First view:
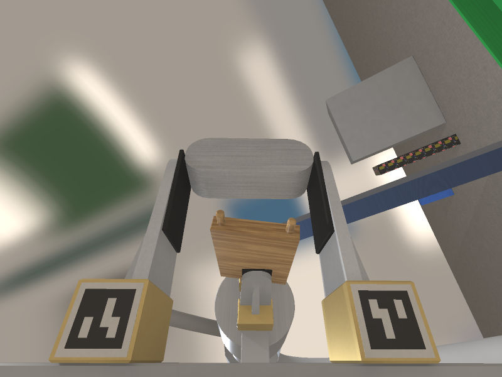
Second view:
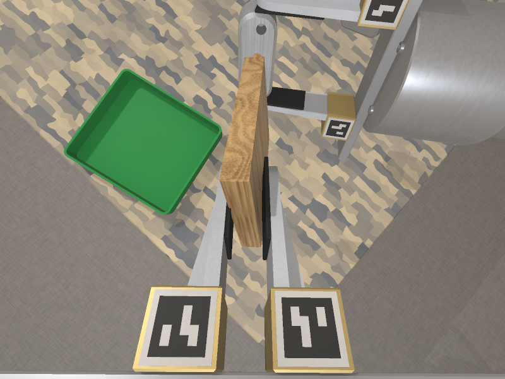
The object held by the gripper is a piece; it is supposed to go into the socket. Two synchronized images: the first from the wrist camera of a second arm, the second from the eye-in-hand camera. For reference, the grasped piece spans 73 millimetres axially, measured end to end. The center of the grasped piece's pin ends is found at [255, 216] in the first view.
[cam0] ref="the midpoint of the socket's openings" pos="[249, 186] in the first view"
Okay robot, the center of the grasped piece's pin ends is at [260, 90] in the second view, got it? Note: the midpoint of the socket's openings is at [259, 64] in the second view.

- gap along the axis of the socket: 1.96 cm

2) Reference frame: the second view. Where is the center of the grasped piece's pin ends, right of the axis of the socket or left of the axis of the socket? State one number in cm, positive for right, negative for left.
0.01
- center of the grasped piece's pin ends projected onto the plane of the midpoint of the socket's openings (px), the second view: [259, 69]

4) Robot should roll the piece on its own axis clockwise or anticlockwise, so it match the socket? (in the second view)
clockwise

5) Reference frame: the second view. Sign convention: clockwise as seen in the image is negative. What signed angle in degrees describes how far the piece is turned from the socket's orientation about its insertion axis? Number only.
7
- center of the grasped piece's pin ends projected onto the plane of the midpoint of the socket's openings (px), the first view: [256, 187]
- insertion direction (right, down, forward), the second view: [0.00, -0.81, 0.59]

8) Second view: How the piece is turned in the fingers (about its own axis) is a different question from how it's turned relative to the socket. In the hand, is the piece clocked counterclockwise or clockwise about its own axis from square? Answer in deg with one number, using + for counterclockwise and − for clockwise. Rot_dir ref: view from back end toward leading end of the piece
7

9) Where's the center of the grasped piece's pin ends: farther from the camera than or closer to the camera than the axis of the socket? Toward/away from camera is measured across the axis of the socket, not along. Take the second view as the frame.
farther

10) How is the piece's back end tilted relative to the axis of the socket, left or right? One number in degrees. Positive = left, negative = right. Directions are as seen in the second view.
5

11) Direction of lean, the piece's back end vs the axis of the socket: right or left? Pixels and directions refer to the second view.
left
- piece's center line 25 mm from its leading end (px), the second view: [256, 124]
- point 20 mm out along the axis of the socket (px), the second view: [259, 85]
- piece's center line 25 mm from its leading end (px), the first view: [254, 241]
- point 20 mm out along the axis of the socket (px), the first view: [248, 216]

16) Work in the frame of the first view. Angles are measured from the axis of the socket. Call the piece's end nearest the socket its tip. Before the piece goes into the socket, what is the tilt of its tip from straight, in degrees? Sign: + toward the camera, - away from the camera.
+5°

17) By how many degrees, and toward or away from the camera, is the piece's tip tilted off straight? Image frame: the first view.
5 degrees, toward the camera.

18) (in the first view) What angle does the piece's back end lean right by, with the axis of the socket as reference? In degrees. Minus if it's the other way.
0
